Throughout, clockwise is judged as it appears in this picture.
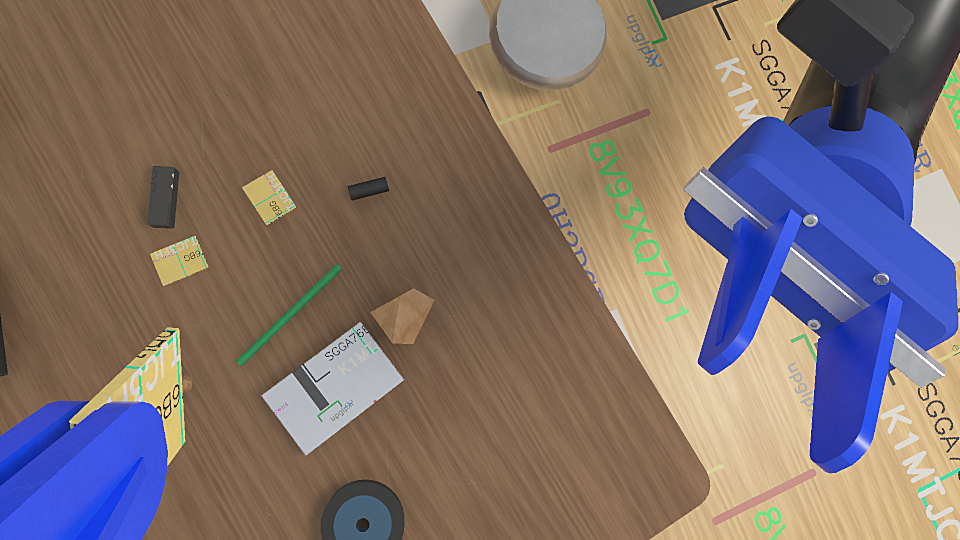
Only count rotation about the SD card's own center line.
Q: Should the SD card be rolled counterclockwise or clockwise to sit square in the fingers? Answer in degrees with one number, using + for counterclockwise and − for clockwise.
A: +5
